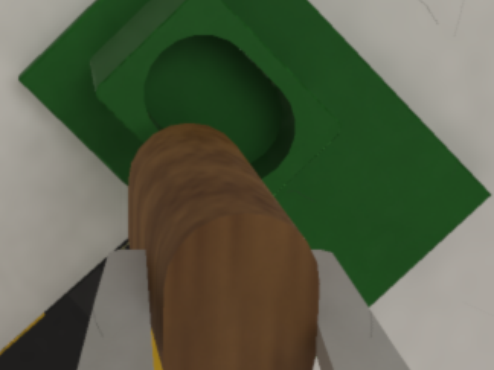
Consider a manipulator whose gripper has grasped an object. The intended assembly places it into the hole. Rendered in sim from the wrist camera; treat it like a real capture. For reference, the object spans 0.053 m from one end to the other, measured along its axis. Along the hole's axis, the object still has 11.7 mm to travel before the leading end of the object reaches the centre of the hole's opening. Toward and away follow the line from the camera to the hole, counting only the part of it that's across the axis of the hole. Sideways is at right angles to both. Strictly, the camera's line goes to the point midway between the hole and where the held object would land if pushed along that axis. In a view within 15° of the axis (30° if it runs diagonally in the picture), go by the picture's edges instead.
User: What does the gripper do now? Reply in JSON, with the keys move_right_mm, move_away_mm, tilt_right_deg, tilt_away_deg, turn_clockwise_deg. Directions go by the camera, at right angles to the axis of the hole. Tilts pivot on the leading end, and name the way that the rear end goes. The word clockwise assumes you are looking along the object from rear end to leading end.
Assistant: {"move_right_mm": 16.0, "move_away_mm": -11.1, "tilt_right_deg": 0, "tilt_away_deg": -3, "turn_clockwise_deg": -45}
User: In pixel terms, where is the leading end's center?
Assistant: [186, 206]
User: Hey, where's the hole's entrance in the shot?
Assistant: [220, 110]
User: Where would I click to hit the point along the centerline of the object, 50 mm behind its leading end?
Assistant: [237, 314]
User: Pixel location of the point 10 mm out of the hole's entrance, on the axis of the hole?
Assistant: [227, 121]
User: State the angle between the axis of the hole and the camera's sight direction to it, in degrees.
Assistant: 15.4°
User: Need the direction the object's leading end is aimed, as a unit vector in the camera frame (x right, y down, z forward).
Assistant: [-0.08, -0.20, 0.98]
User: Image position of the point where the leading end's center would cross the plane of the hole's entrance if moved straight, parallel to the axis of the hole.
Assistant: [179, 190]
